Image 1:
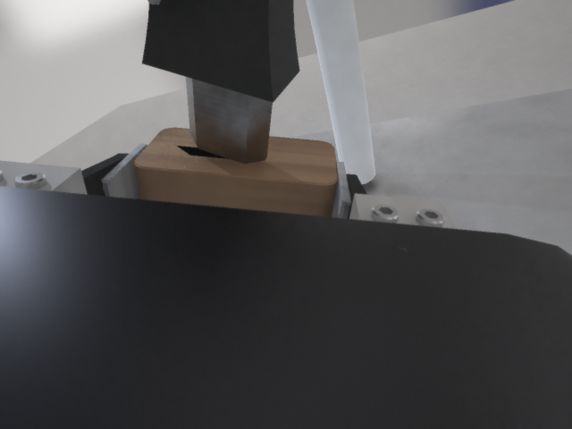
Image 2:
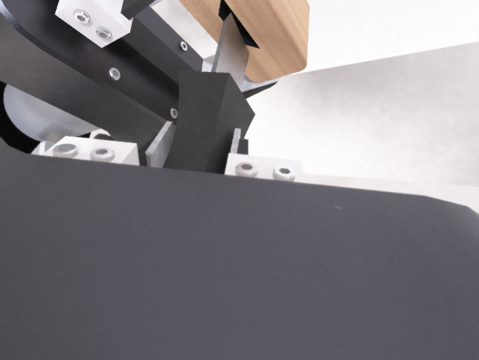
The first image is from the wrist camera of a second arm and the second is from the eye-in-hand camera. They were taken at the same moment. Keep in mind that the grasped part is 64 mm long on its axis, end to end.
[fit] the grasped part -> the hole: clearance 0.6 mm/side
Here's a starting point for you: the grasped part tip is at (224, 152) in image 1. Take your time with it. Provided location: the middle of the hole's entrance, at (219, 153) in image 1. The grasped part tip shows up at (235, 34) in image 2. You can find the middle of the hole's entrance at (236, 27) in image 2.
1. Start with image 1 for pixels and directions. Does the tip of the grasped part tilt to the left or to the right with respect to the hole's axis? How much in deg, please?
1.3° left
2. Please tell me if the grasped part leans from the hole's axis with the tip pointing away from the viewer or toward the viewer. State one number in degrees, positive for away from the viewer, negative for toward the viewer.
+10.4
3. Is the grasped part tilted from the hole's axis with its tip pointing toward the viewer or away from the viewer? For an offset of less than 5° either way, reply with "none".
away
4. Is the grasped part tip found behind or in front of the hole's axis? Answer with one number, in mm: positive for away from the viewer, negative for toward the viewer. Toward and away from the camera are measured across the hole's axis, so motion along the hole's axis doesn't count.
-1
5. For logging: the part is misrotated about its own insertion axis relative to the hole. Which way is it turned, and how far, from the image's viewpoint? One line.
clockwise 15.5 degrees
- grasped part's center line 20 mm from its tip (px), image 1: (224, 82)
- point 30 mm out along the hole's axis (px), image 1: (215, 34)
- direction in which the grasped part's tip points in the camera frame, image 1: [-0.12, 0.70, 0.71]
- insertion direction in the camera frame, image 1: [-0.07, 0.81, 0.58]
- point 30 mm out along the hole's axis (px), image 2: (226, 102)
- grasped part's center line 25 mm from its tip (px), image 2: (220, 98)
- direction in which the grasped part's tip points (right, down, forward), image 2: [0.21, -0.97, 0.13]
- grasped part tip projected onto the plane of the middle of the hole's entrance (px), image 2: (236, 31)
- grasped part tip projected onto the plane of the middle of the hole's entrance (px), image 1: (224, 156)
